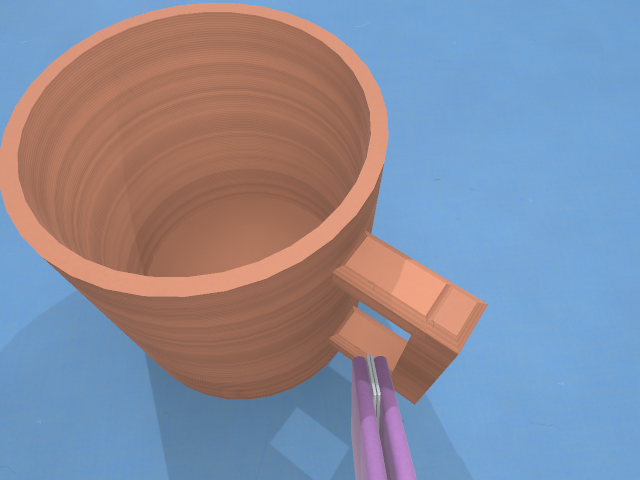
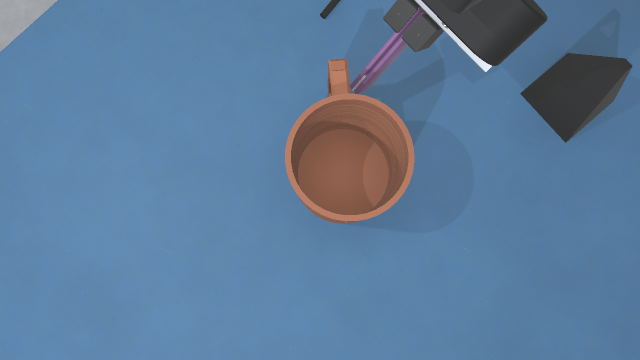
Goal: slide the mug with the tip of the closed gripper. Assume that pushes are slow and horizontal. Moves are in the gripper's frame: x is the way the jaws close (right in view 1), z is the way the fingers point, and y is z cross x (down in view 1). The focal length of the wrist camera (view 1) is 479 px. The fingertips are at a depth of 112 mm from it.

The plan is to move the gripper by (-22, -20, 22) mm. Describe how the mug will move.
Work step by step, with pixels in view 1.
The push goes from (368, 396) to (278, 282).
In view 1, it goes mostly up.
The center of mass is at (250, 247). Projected to the push's height, it's at (249, 243).
The push's line passes through the center of mass.
Pushing up, through the center of mass, slides it with almost no turn.
Answer: It slides along with almost no turn.

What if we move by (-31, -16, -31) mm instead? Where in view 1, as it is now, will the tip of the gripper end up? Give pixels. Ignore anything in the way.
(200, 439)

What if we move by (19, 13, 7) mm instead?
(438, 420)

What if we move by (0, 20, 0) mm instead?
(364, 462)
